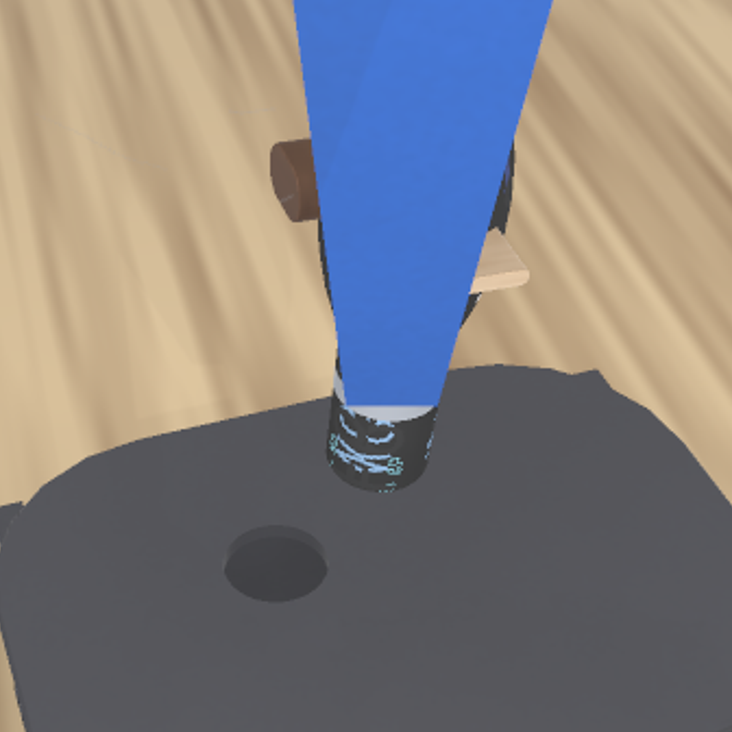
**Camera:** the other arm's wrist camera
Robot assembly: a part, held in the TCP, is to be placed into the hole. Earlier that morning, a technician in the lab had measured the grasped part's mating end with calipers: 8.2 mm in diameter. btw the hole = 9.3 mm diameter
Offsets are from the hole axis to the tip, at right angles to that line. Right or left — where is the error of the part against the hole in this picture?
Right
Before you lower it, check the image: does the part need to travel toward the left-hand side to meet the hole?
Yes
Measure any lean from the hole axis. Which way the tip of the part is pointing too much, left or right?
It points too much to the left.
